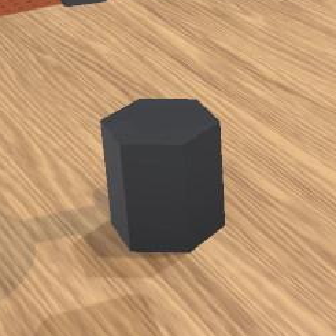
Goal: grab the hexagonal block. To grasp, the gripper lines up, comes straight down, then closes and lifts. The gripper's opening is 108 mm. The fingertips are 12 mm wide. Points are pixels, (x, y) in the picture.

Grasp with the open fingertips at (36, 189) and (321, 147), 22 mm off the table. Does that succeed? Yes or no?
Yes
